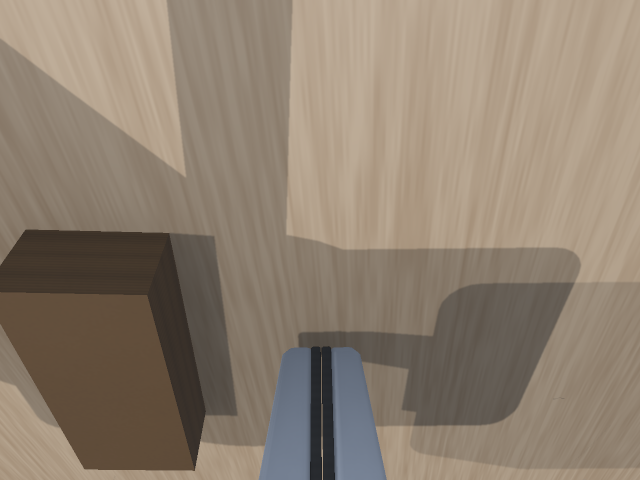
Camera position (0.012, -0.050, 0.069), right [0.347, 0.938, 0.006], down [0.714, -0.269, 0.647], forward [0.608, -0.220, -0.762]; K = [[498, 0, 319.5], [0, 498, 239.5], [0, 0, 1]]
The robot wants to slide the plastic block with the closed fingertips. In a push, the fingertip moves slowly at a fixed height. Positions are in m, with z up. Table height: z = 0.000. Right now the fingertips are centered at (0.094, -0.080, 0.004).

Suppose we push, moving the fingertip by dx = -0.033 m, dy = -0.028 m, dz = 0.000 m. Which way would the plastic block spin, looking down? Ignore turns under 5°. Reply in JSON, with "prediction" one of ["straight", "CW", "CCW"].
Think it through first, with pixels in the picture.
The push goes from (321, 355) to (116, 288).
In the picture, it goes mostly left.
The center of mass is at (121, 366). Projected to the push's height, it's at (126, 352).
The push's line passes above the center of mass.
Pushing left, above the center of mass, turns it counterclockwise.
Answer: {"prediction": "CCW"}

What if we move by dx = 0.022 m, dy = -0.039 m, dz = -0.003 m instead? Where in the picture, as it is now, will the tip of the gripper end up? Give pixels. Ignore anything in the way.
(209, 425)

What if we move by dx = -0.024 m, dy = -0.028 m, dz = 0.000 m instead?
(145, 315)
